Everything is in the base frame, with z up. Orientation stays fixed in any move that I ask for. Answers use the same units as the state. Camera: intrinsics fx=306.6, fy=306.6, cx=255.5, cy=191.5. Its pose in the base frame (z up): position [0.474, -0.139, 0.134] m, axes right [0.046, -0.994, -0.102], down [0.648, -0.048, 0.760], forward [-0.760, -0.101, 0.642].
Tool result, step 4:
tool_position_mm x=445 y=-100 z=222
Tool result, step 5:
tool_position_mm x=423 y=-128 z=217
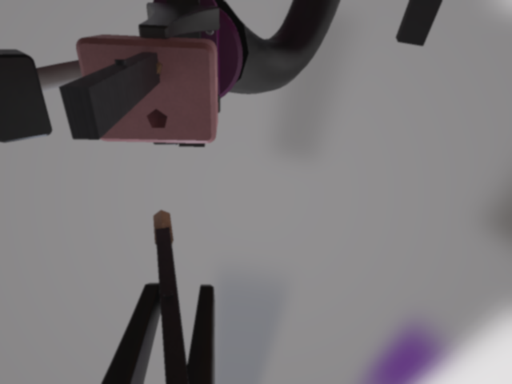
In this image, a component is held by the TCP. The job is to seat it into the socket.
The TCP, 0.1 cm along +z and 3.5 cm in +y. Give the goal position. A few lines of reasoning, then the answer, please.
Now at x=423 y=-128 z=217
Move by x=0 y=35 z=1
x: 423 + 0 = 423
y: -128 + 35 = -93
z: 217 + 1 = 218
Final answer: x=423 y=-93 z=218
